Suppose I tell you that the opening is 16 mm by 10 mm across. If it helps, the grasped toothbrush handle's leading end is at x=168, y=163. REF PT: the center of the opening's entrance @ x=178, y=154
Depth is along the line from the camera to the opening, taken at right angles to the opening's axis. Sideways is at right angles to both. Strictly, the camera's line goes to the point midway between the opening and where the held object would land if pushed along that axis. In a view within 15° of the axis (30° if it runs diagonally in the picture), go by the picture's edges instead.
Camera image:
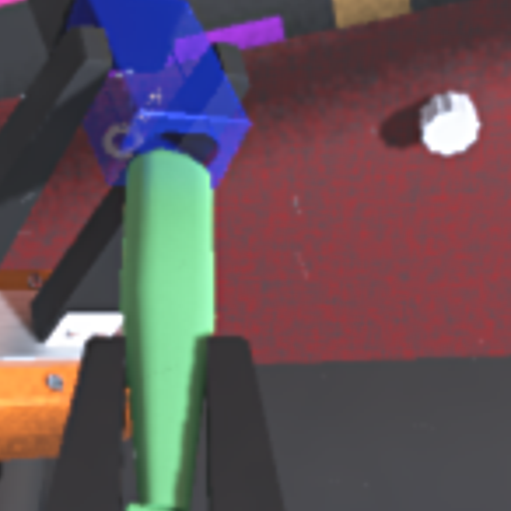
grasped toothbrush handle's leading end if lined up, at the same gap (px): x=181, y=160

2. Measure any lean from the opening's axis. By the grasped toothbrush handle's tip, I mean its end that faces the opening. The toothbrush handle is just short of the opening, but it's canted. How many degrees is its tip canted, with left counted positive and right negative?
-15°
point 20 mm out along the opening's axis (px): x=214, y=235
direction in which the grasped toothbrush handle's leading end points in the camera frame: [0.05, -0.76, 0.65]
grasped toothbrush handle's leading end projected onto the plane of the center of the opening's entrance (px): x=166, y=157
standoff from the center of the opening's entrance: 1.6 mm

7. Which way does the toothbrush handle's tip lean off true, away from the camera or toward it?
Away

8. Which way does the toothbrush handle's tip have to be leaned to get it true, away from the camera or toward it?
Toward
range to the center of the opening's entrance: 19.5 cm

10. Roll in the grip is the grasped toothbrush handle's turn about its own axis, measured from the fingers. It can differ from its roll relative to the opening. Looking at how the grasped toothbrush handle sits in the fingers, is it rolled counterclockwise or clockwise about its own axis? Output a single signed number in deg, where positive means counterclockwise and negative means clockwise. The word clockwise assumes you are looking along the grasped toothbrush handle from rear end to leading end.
-18
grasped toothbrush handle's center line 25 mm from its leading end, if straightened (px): x=215, y=267
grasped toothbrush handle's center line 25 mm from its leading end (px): x=167, y=259
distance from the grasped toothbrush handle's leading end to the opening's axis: 2.3 mm
